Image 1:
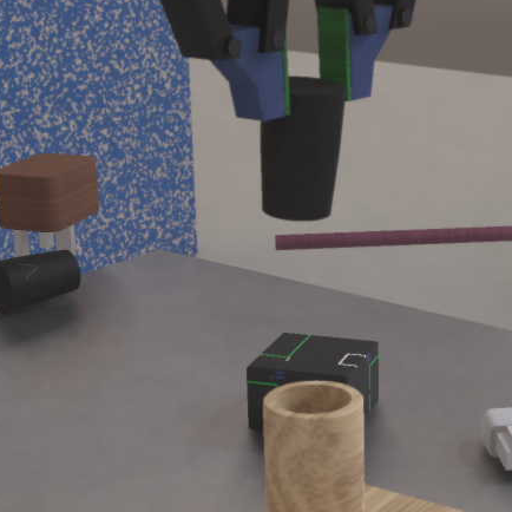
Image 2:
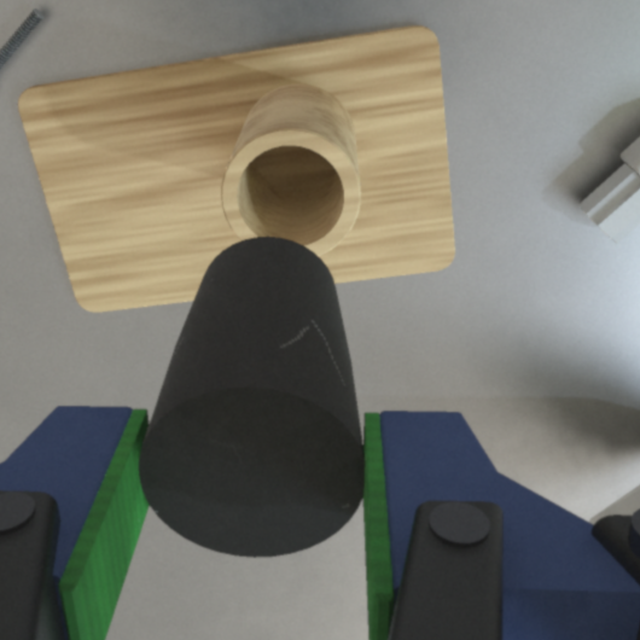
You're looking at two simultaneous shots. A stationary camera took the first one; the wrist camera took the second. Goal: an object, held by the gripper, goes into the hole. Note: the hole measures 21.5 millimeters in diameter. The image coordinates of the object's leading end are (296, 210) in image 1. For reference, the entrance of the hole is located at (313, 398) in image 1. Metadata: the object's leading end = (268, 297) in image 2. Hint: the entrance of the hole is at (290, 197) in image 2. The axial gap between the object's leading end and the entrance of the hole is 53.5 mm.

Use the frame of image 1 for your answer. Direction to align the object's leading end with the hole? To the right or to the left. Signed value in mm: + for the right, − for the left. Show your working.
Tip at (296, 210), hole at (313, 398)
Gap along the axis ≈ 53.5 mm
Pushed straight in, it lands at (300, 395)
Its miss has a component of 12.4 px to the left
Scale that way ≈ 3.58 px/mm
Offset = 12.4 / 3.58 = 3.5 mm
Final answer: 3.5

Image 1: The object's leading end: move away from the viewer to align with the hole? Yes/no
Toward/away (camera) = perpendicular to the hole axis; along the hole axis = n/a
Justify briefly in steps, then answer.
Image 1: tip at (296, 210), hole at (313, 398)
Image 2: tip at (268, 297), hole at (290, 197)
Let g be the gap along the axis, d the offset away from image 1's camera, and s the offset to the right in image 1
s ≈ -3.5 mm
In image 1 it looks 50.6 mm out along the axis: 0.92 g + 0.38 d = 50.6
In image 2 it looks 13.7 mm out along the axis: 0.33 g - 0.75 d + 0.57 s = 13.7
Solving: g = 53.9 mm, d = 2.8 mm
Final answer: No

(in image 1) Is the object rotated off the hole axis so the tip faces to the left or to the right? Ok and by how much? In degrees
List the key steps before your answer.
Tip at (296, 210)
30 mm back along its center line: (302, 101)
If it were straight, that would be at (294, 100)
The difference has a component of 8.6 px to the right
At about 3.81 px/mm, that's 8.6 / 3.81 = 2.3 mm
Its rear end leans asin(2.3 / 30) = 4° that way, so its tip points to the left
Final answer: 4 deg left
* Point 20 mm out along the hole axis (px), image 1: (311, 331)
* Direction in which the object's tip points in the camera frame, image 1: [-0.08, 0.94, 0.33]
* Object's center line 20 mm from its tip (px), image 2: (260, 388)
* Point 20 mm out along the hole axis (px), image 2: (284, 235)
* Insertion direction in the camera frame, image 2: [0.05, -0.43, 0.90]
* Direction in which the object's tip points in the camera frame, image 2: [0.03, -0.50, 0.87]
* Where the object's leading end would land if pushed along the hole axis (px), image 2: (288, 176)

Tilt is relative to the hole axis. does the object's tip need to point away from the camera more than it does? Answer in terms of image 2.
yes

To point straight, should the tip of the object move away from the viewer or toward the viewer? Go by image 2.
away
